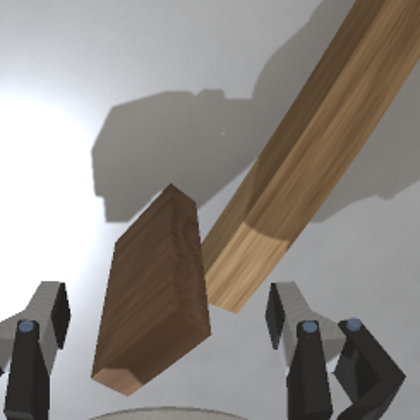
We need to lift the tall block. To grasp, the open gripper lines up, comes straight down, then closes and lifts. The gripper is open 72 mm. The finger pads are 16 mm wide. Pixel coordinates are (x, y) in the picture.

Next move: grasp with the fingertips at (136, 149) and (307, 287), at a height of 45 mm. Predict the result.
The fingers miss it, and close on air.
